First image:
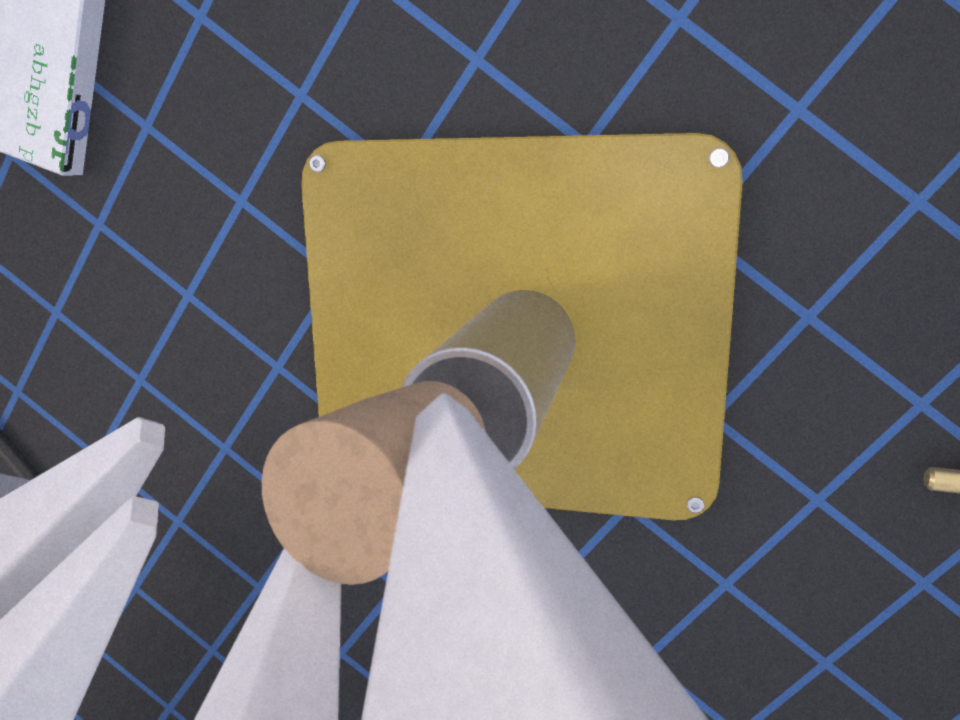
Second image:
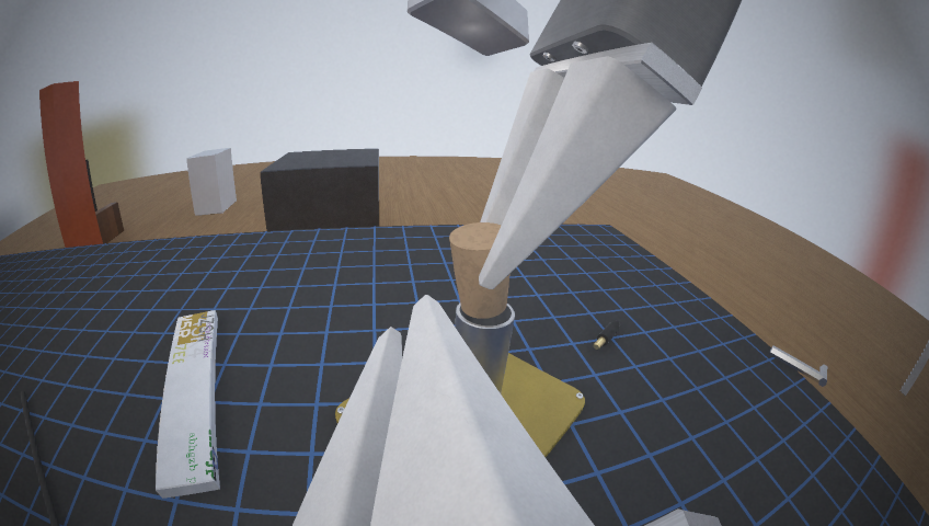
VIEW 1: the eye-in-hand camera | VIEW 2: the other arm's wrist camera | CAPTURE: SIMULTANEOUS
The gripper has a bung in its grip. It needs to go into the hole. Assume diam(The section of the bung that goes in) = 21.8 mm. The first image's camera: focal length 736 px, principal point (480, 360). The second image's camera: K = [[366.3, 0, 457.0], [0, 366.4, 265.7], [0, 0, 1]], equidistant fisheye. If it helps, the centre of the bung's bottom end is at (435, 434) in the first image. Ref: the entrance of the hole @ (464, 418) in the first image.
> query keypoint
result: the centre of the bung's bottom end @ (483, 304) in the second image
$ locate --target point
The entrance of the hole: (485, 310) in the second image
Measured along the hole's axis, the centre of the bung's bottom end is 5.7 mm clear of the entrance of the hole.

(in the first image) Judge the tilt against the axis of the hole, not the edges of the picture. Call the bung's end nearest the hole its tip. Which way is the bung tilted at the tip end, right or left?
Right
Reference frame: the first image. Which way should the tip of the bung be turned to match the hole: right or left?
Left
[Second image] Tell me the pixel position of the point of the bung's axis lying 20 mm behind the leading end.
(481, 262)
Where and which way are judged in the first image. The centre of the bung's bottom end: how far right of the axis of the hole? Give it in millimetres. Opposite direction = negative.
-3.8
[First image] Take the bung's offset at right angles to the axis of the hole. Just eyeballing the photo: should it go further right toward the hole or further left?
It should go further right.
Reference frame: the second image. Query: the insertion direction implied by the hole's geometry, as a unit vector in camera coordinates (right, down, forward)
[-0.06, 0.90, 0.44]
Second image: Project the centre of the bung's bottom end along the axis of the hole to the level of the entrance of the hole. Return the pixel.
(482, 315)
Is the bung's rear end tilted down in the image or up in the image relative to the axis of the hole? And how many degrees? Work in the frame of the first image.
3° up
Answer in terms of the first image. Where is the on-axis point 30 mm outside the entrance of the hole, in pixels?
(410, 488)
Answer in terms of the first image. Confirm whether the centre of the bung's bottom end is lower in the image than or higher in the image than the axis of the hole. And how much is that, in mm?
1.4 mm lower
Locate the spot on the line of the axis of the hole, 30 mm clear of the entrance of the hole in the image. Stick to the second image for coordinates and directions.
(492, 247)
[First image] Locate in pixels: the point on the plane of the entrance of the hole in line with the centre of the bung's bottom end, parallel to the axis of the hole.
(444, 423)
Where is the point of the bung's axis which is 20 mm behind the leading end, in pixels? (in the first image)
(376, 474)
